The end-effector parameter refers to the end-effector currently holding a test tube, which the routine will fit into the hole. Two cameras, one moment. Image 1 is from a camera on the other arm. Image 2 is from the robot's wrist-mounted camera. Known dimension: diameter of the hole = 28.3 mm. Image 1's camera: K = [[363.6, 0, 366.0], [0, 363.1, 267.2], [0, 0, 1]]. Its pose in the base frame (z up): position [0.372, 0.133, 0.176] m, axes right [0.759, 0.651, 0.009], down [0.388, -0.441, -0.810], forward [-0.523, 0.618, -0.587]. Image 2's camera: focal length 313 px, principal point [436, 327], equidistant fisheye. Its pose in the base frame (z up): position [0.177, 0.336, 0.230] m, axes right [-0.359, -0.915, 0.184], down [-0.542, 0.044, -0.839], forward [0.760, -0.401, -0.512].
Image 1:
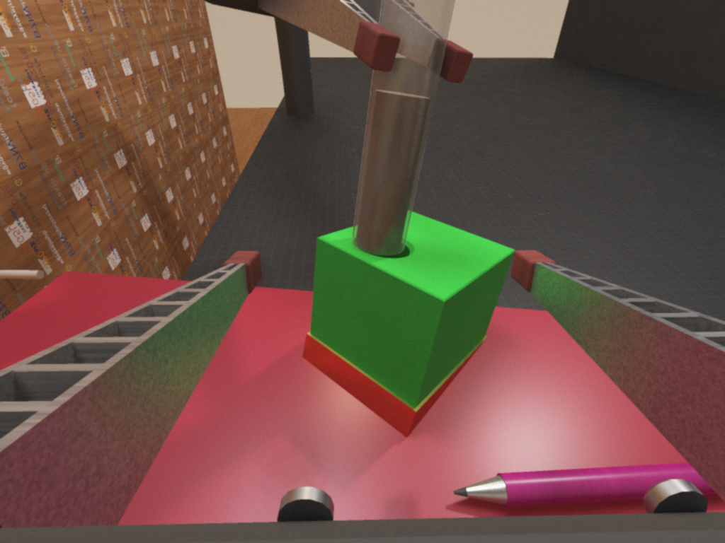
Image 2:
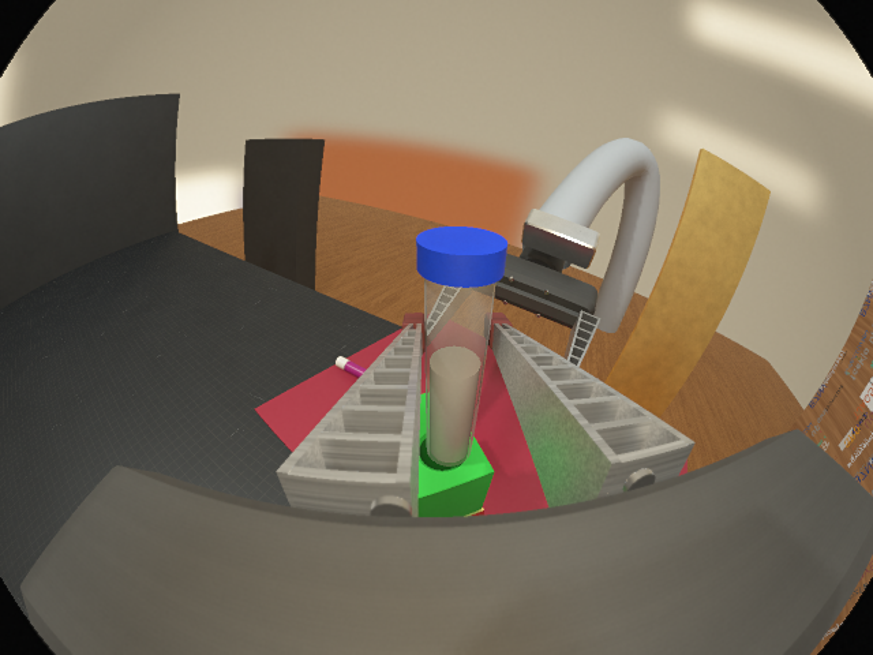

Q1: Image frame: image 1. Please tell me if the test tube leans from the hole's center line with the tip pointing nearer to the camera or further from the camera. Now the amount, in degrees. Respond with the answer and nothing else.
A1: further, 1°
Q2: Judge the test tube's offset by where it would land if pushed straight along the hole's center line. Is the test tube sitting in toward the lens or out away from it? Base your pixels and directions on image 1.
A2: in
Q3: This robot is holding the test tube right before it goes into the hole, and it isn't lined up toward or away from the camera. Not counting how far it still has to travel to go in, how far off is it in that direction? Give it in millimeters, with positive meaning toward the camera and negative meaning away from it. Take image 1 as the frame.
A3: +3 mm
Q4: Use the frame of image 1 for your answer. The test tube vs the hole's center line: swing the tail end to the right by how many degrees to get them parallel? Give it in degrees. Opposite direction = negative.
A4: 0
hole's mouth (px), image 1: [384, 244]
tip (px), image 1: [377, 245]
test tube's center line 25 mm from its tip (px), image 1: [385, 198]
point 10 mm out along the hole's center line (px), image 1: [387, 226]
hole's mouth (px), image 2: [441, 449]
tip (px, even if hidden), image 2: [449, 448]
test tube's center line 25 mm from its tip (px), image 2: [450, 424]
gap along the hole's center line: 0 mm
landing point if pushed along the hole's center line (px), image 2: [448, 448]
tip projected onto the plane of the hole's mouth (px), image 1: [377, 245]
